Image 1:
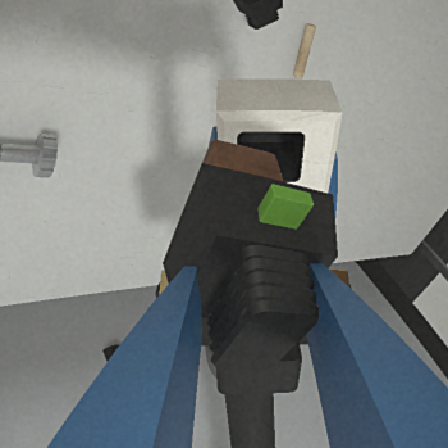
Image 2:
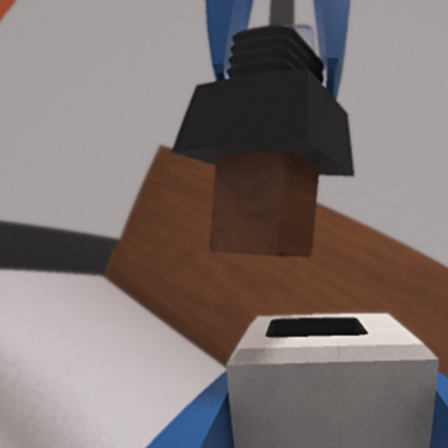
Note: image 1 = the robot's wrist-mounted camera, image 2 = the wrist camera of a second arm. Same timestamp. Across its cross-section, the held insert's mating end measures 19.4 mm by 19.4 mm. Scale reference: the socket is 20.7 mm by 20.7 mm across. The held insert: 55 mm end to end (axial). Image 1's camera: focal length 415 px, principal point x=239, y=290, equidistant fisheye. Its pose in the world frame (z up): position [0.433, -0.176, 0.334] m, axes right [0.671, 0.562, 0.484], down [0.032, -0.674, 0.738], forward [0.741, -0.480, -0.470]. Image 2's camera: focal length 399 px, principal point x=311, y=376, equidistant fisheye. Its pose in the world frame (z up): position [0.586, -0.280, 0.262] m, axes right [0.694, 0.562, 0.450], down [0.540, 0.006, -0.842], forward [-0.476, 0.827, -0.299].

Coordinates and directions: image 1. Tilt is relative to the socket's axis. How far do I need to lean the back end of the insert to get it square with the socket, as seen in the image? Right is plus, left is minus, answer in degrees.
-6°

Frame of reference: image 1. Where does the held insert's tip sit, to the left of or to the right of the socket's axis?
Left

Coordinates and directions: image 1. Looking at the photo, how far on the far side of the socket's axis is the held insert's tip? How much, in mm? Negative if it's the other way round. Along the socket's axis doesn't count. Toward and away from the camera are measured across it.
-9.3

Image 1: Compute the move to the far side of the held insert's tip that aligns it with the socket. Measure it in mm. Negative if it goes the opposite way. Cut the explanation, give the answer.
9.3

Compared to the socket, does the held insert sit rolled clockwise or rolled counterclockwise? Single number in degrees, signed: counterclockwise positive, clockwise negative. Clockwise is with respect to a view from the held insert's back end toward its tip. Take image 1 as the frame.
-23

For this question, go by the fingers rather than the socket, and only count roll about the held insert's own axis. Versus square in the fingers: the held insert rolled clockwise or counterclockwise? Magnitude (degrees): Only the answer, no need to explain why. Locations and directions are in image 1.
Clockwise, 23 deg

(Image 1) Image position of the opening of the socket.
x=270, y=158

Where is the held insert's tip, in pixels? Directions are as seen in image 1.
x=232, y=171

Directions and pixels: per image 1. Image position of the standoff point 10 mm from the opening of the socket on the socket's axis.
x=272, y=177

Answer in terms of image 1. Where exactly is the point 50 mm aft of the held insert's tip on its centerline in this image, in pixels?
x=259, y=323

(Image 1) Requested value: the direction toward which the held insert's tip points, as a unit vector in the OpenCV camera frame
[-0.13, -0.82, 0.55]

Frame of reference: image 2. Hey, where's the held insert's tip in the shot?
x=262, y=254

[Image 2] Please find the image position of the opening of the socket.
x=315, y=325

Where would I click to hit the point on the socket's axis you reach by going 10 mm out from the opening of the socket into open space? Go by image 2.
x=314, y=282

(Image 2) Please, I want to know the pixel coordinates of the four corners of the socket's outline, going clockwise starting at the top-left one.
x=273, y=319, x=354, y=316, x=367, y=334, x=266, y=337

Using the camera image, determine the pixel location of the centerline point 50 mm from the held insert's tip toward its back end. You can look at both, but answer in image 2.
x=280, y=65

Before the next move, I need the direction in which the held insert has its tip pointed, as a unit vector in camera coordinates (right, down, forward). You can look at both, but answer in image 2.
[-0.09, 0.94, 0.32]

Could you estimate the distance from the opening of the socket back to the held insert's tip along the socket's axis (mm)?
16.7 mm

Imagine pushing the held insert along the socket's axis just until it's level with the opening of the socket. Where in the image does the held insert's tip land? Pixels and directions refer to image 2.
x=264, y=320

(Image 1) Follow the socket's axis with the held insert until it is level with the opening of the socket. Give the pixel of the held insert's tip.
x=232, y=137

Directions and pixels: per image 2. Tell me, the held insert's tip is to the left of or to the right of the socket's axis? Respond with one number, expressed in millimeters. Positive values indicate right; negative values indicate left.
-12.1

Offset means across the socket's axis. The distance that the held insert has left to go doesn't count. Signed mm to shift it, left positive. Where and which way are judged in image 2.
-12.1 mm
